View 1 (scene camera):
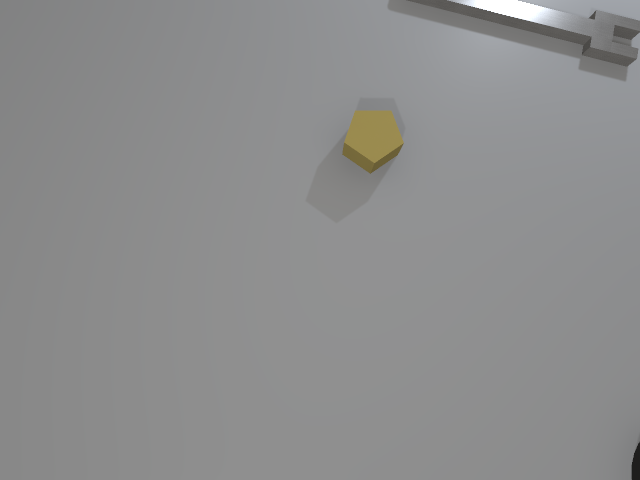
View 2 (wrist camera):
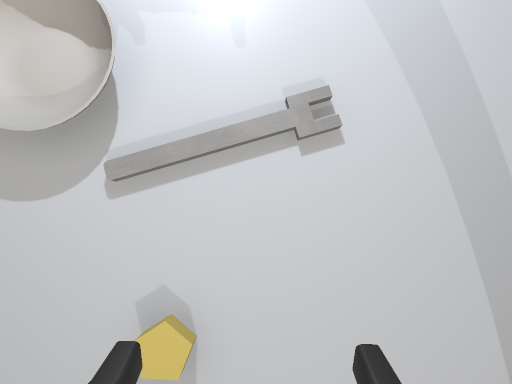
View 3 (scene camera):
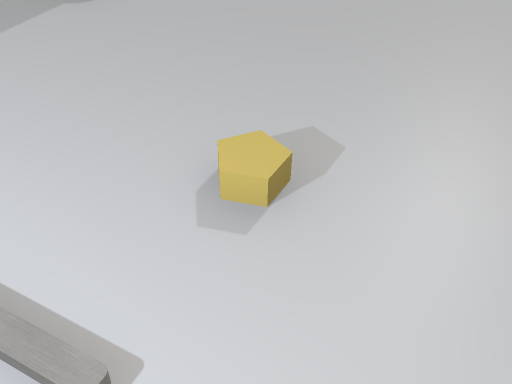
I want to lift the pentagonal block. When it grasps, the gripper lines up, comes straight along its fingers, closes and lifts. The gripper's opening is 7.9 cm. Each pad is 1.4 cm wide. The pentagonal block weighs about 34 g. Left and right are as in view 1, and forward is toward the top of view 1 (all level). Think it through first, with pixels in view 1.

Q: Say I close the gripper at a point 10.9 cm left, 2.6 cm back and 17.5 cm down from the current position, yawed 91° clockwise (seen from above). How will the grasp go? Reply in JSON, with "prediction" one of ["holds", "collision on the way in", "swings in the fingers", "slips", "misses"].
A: Open fingertips: (326, 196) and (378, 125)
Their height above the table: 1.2 cm
Way in: a finger hits the pentagonal block at (369, 110).
Answer: {"prediction": "collision on the way in"}
